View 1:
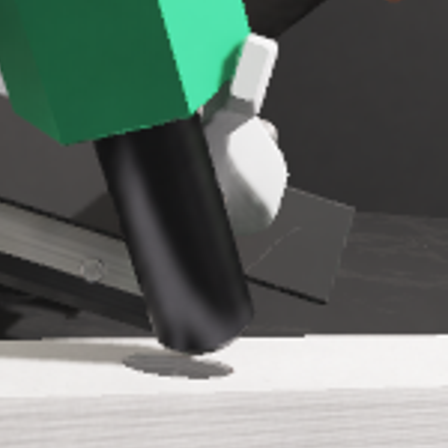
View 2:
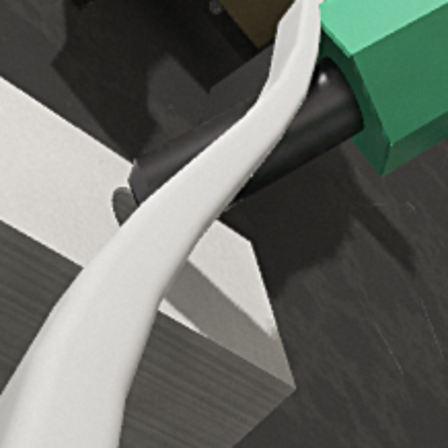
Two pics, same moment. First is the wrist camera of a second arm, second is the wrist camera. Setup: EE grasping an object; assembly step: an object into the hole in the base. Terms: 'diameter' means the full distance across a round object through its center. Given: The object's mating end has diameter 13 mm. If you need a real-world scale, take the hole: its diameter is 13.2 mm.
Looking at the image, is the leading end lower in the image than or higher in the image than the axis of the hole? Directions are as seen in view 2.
higher
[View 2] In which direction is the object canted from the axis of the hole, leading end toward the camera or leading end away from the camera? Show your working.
If it were straight, the object would be seen about 67° from end-on
It's seen about 92° from end-on
Its tail end leans 92 - 67 = 25° away from the camera, so its leading end points toward the camera
Answer: toward
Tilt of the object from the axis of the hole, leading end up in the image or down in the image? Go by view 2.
up
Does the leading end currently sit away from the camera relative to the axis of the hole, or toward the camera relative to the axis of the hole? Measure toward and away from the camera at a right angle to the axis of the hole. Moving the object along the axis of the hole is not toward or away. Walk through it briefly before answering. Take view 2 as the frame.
View 2: leading end at (139, 208), hole at (144, 225)
View 1: leading end at (208, 334), hole at (177, 365)
Let g be the gap along the axis, d the offset away from view 2's camera, and s the offset downward in view 2
s ≈ -2.4 mm
In view 2 it looks 1.0 mm out along the axis: 0.92 g + 0.4 d = 1.0
In view 1 it looks 4.2 mm out along the axis: 0.98 g - 0.2 d + 0.05 s = 4.2
Solving: g = 3.3 mm, d = -5.2 mm
Answer: toward
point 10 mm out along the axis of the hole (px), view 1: (184, 286)
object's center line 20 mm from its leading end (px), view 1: (167, 198)
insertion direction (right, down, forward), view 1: [-0.07, 0.99, 0.15]
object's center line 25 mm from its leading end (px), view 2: (288, 124)
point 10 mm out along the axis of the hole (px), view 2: (193, 181)
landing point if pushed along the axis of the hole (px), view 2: (122, 223)
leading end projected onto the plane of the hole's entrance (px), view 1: (205, 360)
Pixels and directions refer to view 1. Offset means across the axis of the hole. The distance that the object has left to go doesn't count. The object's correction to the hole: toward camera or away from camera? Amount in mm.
Toward camera, 4.6 mm.
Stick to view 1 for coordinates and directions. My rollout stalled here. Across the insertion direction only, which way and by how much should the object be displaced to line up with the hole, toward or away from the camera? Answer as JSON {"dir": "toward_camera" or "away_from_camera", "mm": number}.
{"dir": "toward_camera", "mm": 4.6}
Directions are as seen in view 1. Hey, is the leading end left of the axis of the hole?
no
